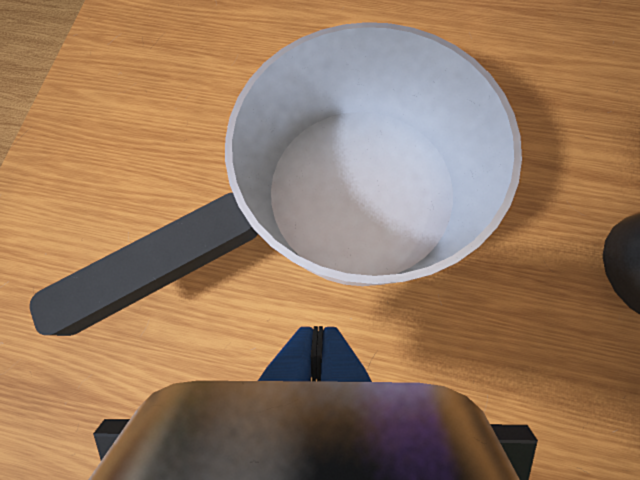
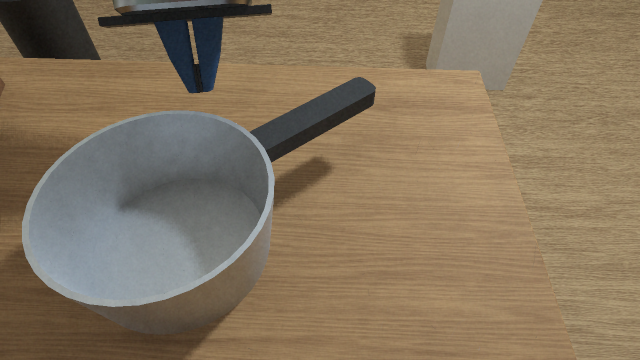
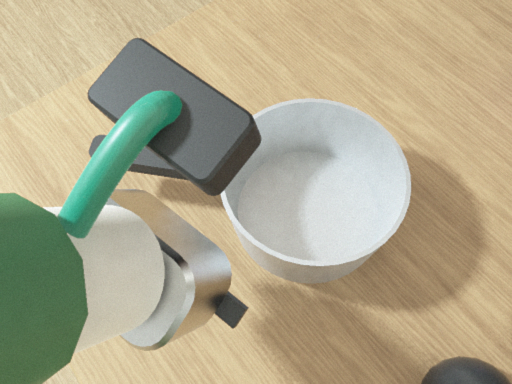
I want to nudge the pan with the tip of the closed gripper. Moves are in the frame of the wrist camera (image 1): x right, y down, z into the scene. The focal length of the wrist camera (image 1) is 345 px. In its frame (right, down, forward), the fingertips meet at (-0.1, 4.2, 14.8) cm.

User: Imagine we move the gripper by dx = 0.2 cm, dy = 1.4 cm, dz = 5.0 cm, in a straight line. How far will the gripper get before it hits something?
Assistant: All the way

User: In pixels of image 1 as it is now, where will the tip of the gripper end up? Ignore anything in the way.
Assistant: (322, 338)

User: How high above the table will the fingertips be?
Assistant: 0.9 cm
